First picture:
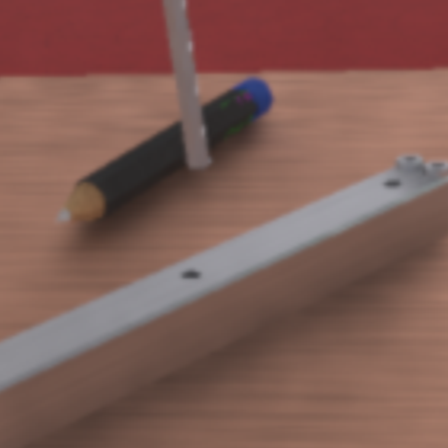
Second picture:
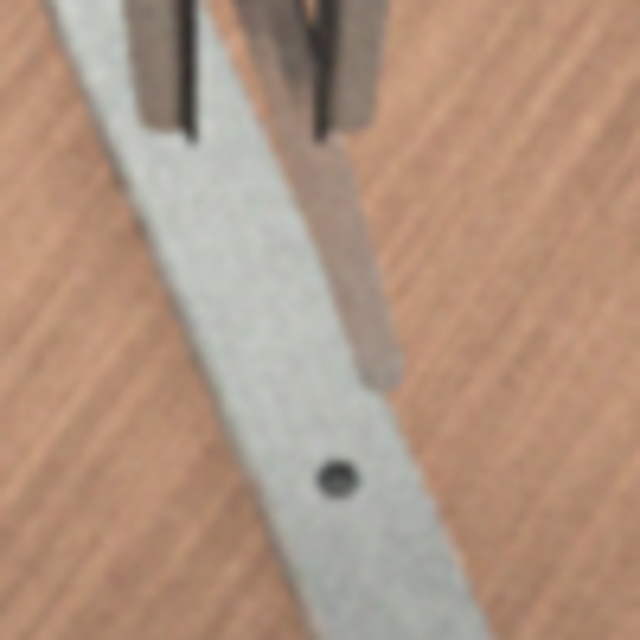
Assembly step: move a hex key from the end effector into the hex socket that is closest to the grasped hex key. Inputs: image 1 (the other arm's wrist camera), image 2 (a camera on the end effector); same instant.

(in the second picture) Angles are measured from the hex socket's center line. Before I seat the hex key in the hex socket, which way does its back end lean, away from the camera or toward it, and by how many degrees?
Toward the camera, by 3 degrees.

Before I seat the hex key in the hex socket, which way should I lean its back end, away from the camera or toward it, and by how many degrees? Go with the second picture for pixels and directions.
Away from the camera, by 3 degrees.

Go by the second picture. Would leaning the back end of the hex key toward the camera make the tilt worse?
Yes

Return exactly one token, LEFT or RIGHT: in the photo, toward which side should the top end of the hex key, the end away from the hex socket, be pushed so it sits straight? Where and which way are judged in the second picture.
RIGHT

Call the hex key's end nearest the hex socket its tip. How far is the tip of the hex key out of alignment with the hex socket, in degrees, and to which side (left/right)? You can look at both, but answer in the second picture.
6 degrees, right

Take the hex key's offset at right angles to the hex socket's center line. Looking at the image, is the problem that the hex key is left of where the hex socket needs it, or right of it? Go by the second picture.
It's right of it.

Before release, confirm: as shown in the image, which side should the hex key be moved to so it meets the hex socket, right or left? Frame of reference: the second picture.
Left

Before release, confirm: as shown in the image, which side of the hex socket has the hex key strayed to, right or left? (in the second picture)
Right

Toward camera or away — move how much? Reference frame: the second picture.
1 mm toward the camera.
